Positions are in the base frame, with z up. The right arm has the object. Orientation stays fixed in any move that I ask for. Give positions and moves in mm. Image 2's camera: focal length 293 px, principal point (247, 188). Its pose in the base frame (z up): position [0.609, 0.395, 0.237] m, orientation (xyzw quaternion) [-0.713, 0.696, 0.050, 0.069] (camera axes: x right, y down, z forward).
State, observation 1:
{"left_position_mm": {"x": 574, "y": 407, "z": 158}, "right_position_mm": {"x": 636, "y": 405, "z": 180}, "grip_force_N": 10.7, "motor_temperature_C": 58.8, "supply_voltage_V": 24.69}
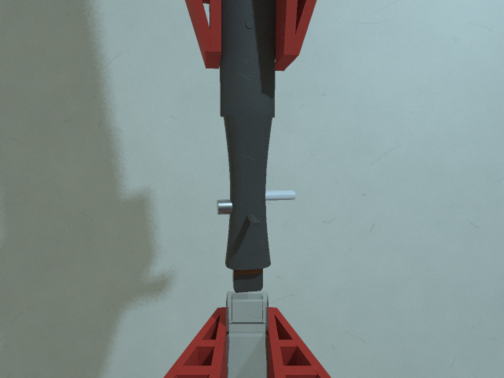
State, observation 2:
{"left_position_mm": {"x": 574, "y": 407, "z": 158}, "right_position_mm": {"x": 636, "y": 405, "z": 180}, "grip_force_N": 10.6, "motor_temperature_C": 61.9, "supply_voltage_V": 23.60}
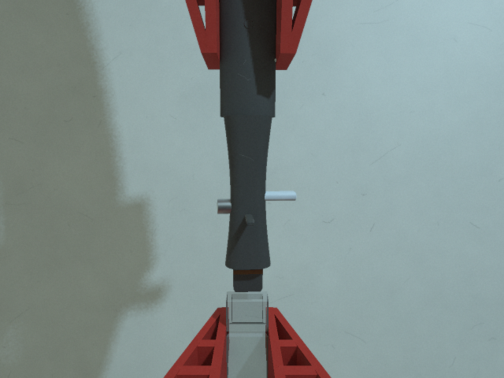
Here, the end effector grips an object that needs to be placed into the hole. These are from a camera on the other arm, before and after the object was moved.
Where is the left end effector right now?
{"x": 574, "y": 407, "z": 158}
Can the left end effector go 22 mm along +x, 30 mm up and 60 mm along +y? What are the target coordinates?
{"x": 596, "y": 467, "z": 188}
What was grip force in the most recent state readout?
10.6 N
